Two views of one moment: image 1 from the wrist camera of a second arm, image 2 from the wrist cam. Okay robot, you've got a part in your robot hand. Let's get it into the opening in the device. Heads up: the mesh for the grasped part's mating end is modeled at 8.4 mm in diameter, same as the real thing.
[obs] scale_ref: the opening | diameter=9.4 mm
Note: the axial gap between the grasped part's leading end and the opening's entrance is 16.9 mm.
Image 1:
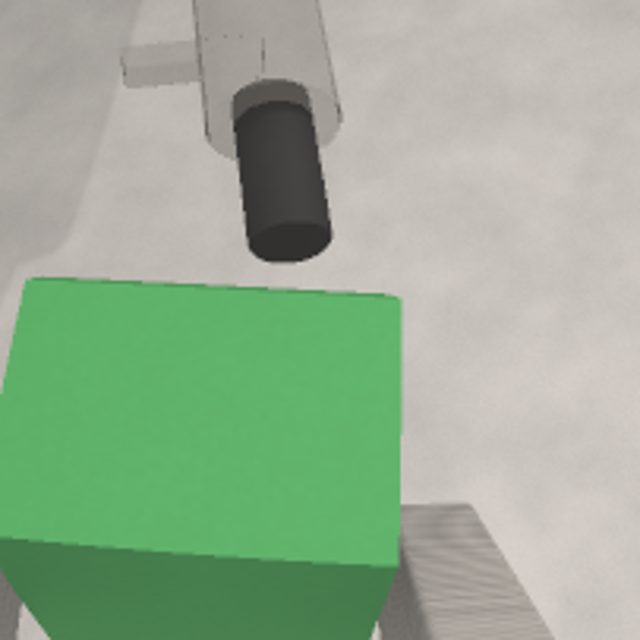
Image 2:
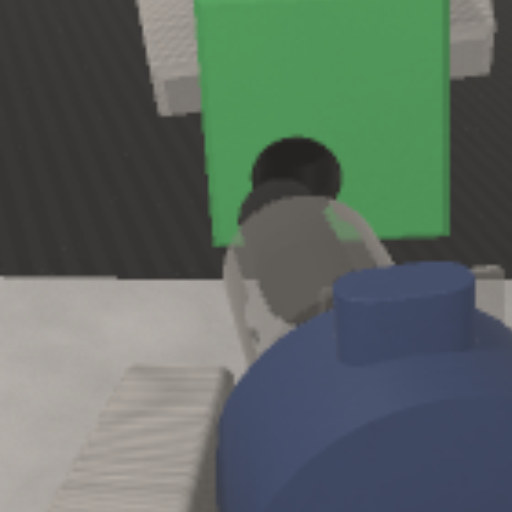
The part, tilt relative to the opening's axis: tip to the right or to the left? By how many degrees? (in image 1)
Right, 9.8 degrees
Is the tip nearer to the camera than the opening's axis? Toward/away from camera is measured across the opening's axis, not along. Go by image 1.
Yes
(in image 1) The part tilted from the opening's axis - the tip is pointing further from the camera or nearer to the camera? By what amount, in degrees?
Further, 5.2 degrees
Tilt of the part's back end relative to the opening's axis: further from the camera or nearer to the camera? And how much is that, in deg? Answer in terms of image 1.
Nearer, 5.2 degrees
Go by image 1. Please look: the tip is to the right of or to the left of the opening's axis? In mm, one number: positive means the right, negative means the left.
1.5
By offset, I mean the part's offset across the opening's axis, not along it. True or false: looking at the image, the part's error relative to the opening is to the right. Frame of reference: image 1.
True
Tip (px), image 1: [290, 243]
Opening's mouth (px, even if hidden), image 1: [263, 414]
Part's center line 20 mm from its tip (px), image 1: [267, 84]
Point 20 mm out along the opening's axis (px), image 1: [275, 237]
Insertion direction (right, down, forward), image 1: [-0.10, 0.85, -0.51]
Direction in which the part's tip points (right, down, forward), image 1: [0.08, 0.90, -0.44]
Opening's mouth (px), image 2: [296, 178]
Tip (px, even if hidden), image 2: [279, 217]
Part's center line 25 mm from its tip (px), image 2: [325, 319]
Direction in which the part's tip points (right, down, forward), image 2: [-0.24, -0.29, 0.92]
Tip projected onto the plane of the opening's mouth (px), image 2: [281, 151]
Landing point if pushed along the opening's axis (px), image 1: [280, 398]
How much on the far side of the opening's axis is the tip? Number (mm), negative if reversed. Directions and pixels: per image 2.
-3.3
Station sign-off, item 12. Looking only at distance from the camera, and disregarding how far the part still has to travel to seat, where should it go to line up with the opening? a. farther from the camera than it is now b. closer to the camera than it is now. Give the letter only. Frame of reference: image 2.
a
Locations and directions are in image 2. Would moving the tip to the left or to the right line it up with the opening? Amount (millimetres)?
Right, 1.8 mm
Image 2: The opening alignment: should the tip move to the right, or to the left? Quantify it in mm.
Right, 1.8 mm
